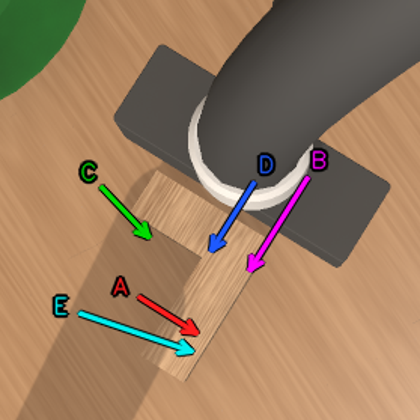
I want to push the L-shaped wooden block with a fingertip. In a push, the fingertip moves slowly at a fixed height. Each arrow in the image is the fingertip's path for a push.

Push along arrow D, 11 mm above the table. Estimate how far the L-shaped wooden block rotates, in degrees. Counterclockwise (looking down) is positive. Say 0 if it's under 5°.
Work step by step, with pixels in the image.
The push goes from (253, 183) to (211, 249).
In the image, it goes mostly down.
The center of mass is at (198, 270).
The push's line passes through the center of mass.
Pushing down, through the center of mass, slides it with almost no turn.
Answer: 0
